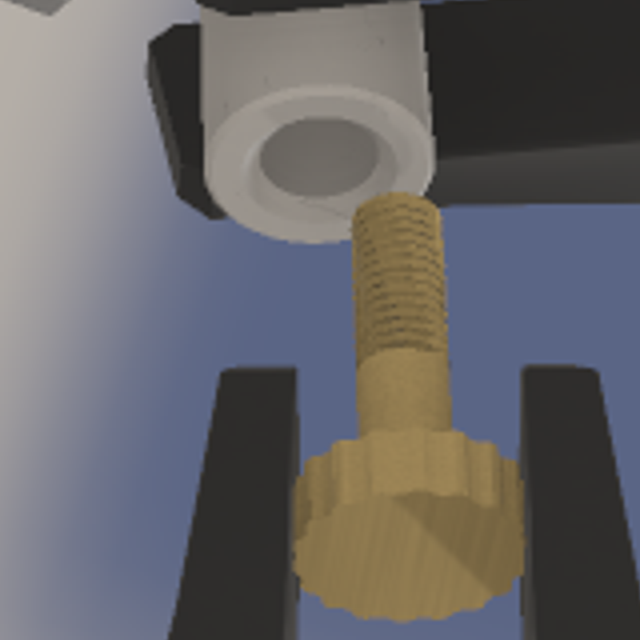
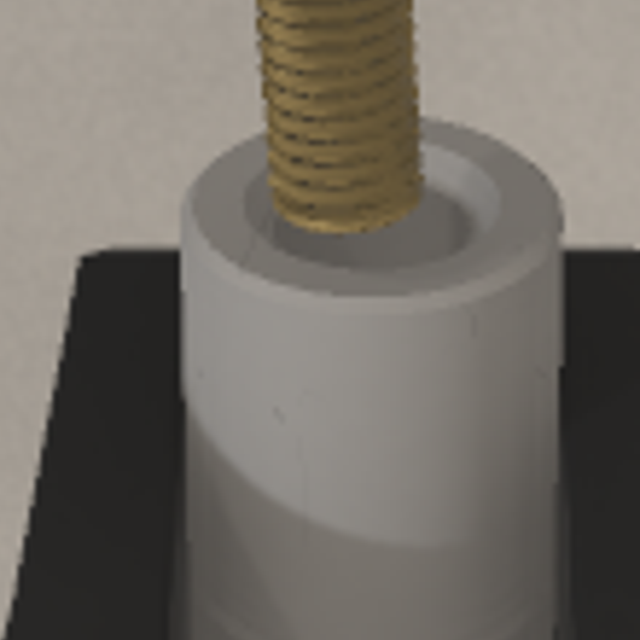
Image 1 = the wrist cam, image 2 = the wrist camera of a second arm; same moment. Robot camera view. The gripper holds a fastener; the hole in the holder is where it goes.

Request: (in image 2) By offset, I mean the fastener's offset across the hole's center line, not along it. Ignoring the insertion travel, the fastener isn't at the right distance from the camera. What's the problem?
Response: It's too close to the camera.
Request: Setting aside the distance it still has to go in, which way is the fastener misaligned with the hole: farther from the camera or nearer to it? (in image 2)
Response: Nearer
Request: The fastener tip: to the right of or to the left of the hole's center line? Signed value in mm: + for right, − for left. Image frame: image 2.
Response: -1
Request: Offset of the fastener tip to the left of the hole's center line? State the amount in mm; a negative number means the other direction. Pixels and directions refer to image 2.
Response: 1
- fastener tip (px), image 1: [396, 218]
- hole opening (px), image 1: [319, 171]
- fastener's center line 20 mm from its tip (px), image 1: [409, 535]
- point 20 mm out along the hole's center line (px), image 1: [336, 468]
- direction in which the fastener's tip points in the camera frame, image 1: [-0.04, -0.73, 0.68]
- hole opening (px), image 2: [371, 201]
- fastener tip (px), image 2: [347, 198]
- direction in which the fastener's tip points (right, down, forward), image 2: [0.06, 0.92, 0.39]
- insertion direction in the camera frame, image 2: [0.00, 0.91, 0.41]
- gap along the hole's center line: 3 mm
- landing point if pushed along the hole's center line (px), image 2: [347, 268]
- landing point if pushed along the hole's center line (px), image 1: [393, 183]
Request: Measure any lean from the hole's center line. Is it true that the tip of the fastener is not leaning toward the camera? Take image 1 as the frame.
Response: No
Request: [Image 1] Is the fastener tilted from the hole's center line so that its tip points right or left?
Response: right
